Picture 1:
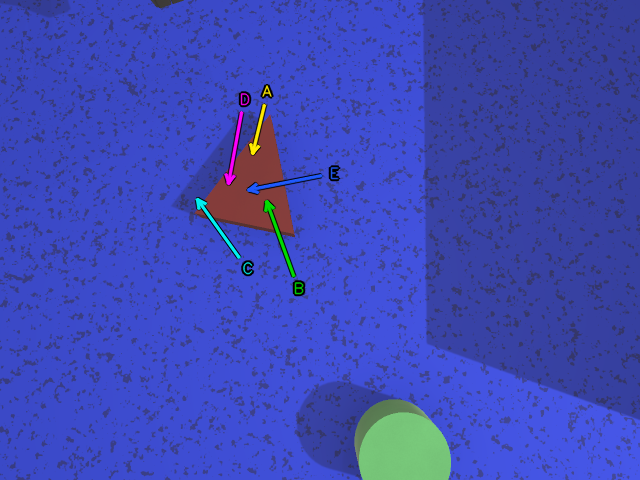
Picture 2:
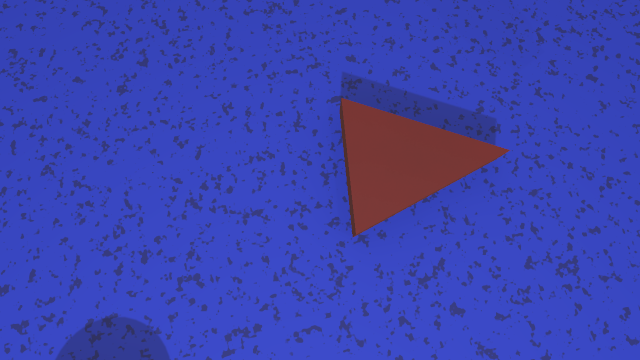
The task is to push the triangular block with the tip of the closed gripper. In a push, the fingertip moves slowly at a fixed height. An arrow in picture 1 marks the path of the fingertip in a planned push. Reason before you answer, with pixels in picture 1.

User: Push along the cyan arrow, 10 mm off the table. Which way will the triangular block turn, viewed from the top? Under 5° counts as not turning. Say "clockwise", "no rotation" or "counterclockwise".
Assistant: Center of mass: (254, 189)
Path: (238, 257) to (197, 199)
Looking along the push, its line passes 39 mm left of the center of mass.
Pushing on the left turns it clockwise.
Answer: clockwise
